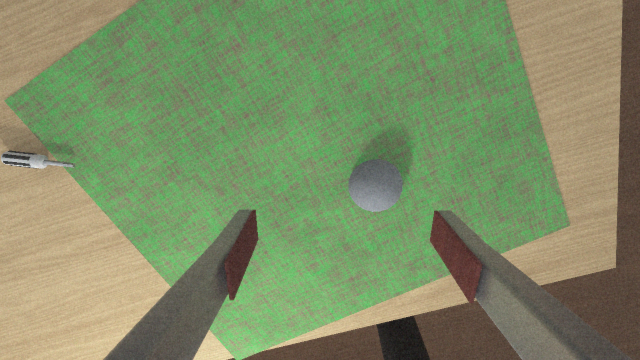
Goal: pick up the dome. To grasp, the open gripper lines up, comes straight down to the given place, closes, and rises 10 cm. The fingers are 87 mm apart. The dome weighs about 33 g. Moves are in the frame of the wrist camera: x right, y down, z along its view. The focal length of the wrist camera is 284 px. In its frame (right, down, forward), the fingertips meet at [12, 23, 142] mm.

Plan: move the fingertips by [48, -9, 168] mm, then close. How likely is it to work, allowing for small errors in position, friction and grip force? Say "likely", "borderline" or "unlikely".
likely

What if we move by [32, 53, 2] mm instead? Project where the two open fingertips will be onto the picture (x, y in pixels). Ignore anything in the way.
[320, 328] and [493, 330]

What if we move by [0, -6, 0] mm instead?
[257, 213] and [431, 214]

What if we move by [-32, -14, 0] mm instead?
[193, 197] and [367, 197]

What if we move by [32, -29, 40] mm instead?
[320, 169] and [457, 170]
